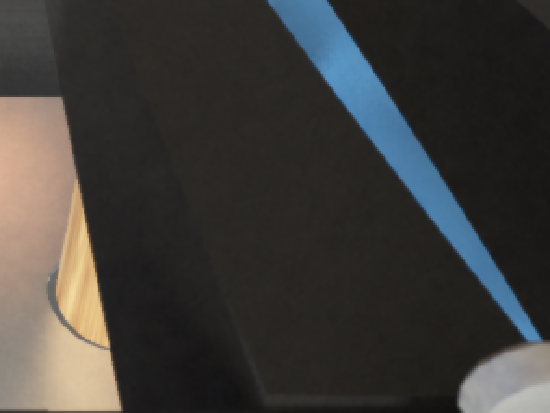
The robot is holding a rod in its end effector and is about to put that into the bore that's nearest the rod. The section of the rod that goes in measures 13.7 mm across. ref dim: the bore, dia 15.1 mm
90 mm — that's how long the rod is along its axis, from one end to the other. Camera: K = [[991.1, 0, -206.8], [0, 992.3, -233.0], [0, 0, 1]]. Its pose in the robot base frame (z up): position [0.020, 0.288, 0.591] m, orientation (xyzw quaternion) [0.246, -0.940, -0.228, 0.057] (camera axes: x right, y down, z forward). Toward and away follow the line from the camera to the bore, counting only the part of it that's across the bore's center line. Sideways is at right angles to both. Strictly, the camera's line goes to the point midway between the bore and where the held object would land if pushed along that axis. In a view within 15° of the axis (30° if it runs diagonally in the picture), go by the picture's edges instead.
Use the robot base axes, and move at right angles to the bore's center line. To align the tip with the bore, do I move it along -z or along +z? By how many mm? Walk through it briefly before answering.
Move right ≈ -0.5 mm, along [-0.79, -0.45, 0.43]
Move farther from the camera ≈ 0.3 mm, along [-0.37, -0.21, -0.90]
z: -0.5 × 0.43 + 0.3 × -0.9 = -0.5 mm
Final answer: -z, 0.5 mm

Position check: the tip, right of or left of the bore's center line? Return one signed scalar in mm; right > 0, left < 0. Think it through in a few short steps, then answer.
Tip at (105, 300), bore at (101, 298)
Gap along the axis ≈ 0.2 mm
Pushed straight in, it lands at (105, 301)
Its miss has a component of 4.3 px right
Scale that way ≈ 7.81 px/mm
Offset = 4.3 / 7.81 = 0.6 mm
Final answer: 0.6

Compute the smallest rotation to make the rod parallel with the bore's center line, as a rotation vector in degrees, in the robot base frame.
[0, 0, 0]

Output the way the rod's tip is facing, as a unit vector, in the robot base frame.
[-0.49, 0.87, 0.00]

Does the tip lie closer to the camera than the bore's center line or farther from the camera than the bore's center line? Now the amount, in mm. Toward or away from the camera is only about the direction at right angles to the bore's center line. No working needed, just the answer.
Closer, 0.3 mm

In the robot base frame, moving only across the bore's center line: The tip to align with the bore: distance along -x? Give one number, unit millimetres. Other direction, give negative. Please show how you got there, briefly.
Move right ≈ -0.5 mm, along [-0.79, -0.45, 0.43]
Move farther from the camera ≈ 0.3 mm, along [-0.37, -0.21, -0.90]
x: -0.5 × -0.79 + 0.3 × -0.37 = 0.3 mm
Final answer: -0.3

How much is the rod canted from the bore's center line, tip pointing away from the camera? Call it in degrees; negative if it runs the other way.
0

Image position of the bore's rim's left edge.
(48, 277)

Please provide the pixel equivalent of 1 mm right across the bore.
7.8

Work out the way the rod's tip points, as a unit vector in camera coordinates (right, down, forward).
[0.00, 0.89, 0.46]

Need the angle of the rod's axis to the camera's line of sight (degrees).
37°
